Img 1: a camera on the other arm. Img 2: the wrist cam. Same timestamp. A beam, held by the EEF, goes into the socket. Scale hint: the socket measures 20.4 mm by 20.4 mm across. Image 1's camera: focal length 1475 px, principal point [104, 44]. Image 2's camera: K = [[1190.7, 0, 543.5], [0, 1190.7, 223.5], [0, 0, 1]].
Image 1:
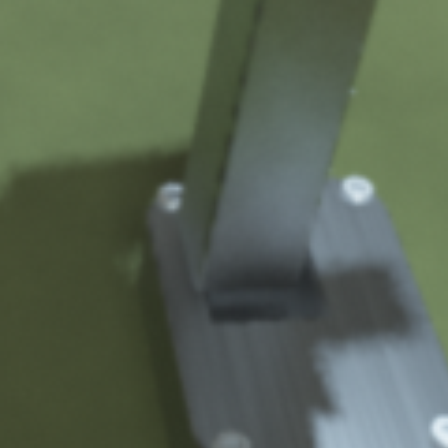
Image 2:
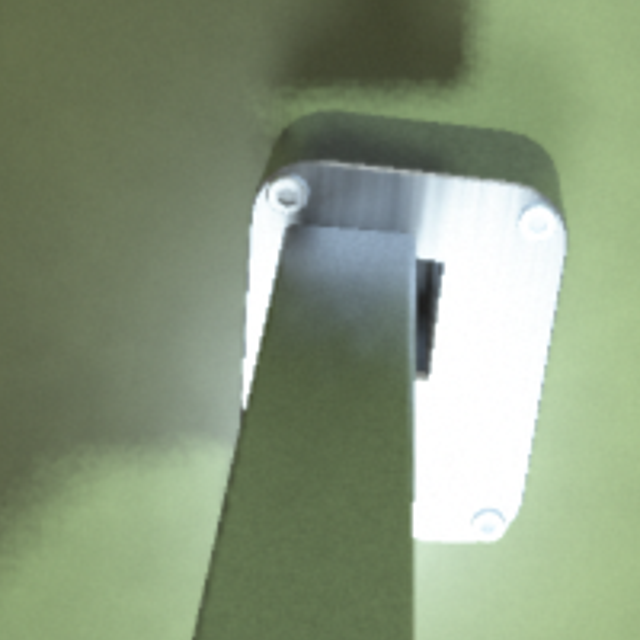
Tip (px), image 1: [236, 250]
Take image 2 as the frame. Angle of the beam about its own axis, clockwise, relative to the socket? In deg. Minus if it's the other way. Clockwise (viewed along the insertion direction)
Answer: -1
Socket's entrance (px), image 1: [259, 274]
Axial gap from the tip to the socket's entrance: 1.0 mm
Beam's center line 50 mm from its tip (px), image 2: [323, 497]
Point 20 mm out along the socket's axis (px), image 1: [274, 197]
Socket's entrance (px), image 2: [366, 316]
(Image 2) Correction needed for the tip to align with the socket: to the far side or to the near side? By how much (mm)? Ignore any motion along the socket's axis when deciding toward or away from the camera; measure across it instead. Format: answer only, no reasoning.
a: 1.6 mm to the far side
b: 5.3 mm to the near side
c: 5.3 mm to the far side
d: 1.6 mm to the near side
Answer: c
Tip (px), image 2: [346, 286]
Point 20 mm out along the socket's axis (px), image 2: [355, 387]
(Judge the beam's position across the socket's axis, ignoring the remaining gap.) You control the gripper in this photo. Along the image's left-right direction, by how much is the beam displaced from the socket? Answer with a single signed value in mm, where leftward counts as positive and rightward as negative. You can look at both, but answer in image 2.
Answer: +3.8 mm
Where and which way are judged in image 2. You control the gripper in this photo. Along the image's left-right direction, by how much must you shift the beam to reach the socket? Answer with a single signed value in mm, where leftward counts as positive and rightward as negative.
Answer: -3.8 mm
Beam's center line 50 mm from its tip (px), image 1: [285, 44]
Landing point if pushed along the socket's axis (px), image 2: [347, 283]
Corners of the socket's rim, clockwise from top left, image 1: [196, 237], [299, 232], [325, 313], [216, 319]
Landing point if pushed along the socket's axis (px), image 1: [235, 253]
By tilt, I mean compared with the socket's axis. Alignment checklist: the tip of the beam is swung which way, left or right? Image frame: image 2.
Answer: left
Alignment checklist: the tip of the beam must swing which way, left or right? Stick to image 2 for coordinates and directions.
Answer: right
